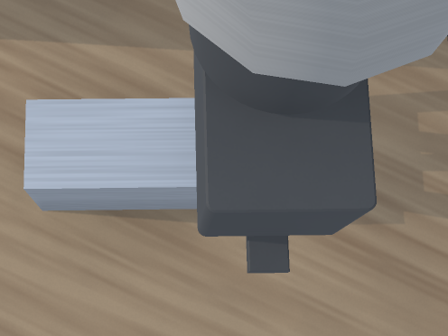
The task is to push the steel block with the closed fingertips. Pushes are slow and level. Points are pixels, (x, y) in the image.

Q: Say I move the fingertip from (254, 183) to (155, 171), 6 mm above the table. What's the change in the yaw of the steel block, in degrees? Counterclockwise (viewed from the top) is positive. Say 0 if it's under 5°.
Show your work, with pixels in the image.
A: In the image, it goes mostly left.
The center of mass is at (119, 157). Projected to the push's height, it's at (121, 167).
The push's line passes through the center of mass.
Pushing left, through the center of mass, slides it with almost no turn.
Answer: 0
